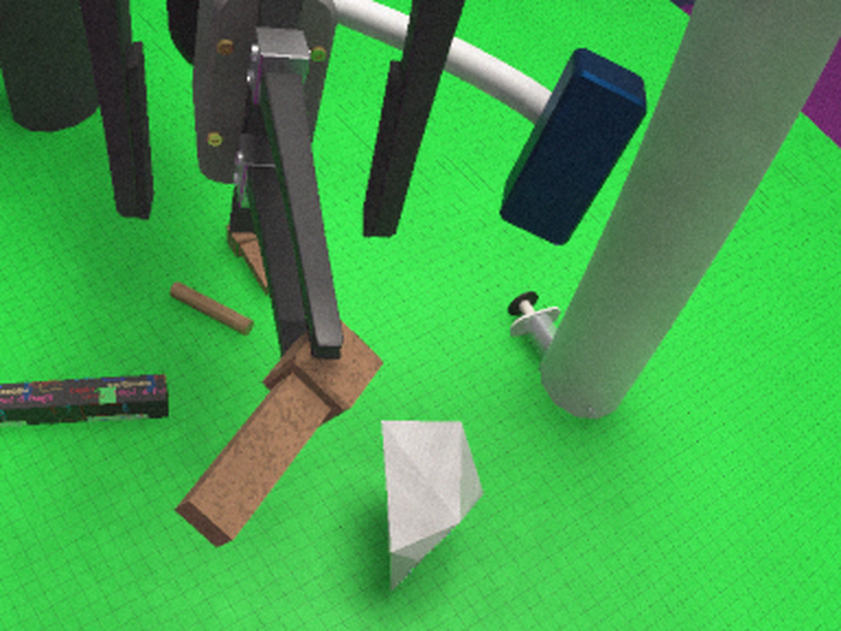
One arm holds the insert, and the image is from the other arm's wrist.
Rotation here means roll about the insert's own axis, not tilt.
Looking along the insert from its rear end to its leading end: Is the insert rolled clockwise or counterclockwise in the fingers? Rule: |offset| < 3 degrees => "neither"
counterclockwise

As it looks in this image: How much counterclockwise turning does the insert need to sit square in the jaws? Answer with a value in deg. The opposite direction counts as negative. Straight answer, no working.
24

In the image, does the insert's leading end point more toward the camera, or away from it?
toward

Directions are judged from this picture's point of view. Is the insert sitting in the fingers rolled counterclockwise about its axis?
no
